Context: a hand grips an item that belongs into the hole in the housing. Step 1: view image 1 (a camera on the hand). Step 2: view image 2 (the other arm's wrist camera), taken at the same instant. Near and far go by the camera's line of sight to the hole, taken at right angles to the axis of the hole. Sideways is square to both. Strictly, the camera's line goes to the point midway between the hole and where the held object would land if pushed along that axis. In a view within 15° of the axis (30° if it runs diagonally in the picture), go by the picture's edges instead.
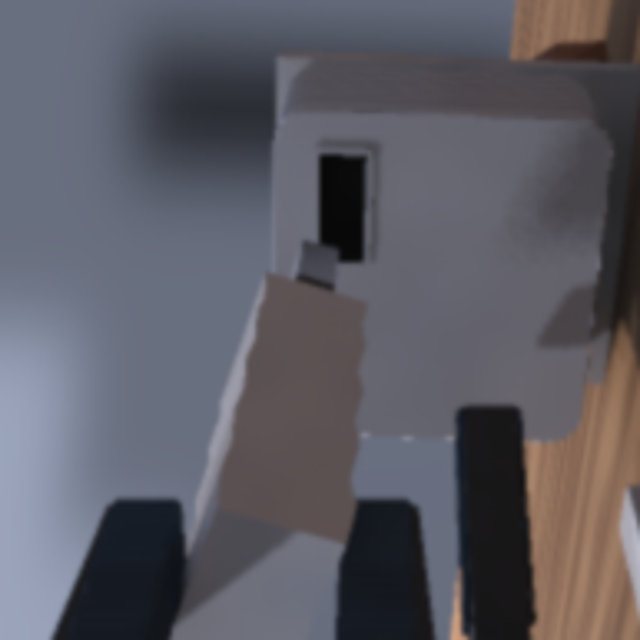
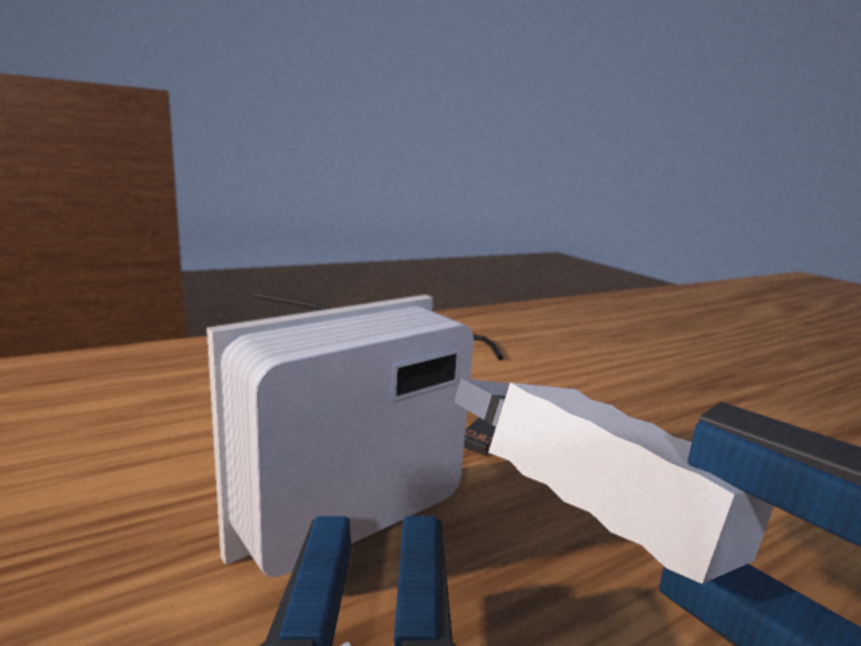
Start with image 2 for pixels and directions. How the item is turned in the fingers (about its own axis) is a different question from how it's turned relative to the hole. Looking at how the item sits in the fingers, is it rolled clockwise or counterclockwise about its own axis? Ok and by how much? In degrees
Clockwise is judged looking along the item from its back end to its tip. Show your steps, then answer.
Across its tip, its midline runs from [480, 402] to [487, 380]
Square in the fingers, that would run from [483, 401] to [484, 381]
So it's rolled about 19° clockwise
Answer: 19° clockwise
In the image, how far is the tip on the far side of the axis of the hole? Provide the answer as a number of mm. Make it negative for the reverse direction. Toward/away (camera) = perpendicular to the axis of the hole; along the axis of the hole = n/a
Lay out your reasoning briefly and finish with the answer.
Image 2: tip at [483, 391], hole at [427, 374]
Image 1: tip at [303, 291], hole at [341, 209]
Let g be the gap along the axis, d the offset away from image 2's camera, and s the offset downward in image 2
s ≈ -3.6 mm
In image 2 it looks 17.3 mm out along the axis: 0.72 g + 0.69 d + 0.01 s = 17.3
In image 1 it looks 16.4 mm out along the axis: 0.45 g - 0.78 d + 0.44 s = 16.4
Solving: g = 29.7 mm, d = -5.9 mm
Answer: -5.9
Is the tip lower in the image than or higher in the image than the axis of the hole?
higher
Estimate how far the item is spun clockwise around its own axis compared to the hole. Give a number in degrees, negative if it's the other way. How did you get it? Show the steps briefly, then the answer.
Across its tip, its midline runs from [480, 402] to [487, 380]
Matched to the hole, that would run from [482, 402] to [484, 381]
So it's rolled about 17° clockwise
Answer: 17
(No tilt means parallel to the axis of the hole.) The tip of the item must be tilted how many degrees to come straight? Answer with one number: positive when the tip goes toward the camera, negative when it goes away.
+2°
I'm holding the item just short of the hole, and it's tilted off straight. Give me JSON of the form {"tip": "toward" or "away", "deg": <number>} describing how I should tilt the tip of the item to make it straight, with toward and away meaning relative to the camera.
{"tip": "toward", "deg": 2}
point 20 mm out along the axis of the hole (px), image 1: [337, 254]
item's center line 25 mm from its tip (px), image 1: [290, 370]
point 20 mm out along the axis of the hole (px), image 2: [467, 395]
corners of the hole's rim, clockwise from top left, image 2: [397, 367], [457, 352], [454, 379], [395, 396]
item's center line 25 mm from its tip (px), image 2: [548, 426]
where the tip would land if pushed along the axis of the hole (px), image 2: [422, 359]
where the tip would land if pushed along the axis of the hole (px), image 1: [313, 220]
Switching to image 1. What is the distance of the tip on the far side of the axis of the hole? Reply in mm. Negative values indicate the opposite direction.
3.5
